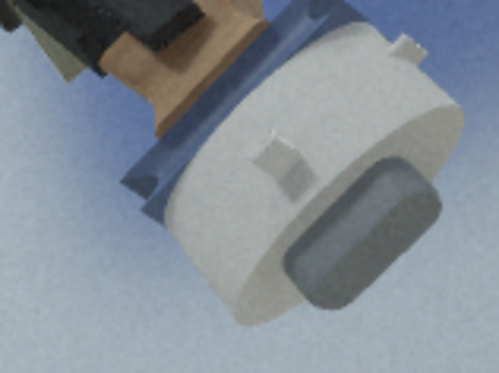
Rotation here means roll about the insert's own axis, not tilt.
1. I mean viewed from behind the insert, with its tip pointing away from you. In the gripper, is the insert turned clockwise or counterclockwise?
Clockwise
